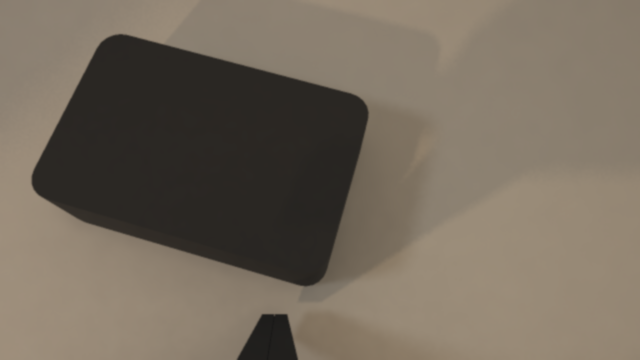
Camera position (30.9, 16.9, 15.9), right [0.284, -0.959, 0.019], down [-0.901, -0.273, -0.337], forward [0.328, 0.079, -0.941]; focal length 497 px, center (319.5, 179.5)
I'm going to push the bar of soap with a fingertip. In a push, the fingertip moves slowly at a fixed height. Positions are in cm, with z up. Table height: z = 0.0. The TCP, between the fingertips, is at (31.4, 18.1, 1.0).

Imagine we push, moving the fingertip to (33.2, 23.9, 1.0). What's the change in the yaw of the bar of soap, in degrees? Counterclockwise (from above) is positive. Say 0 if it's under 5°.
-8

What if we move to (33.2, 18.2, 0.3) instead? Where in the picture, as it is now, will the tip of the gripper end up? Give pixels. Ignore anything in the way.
(291, 269)
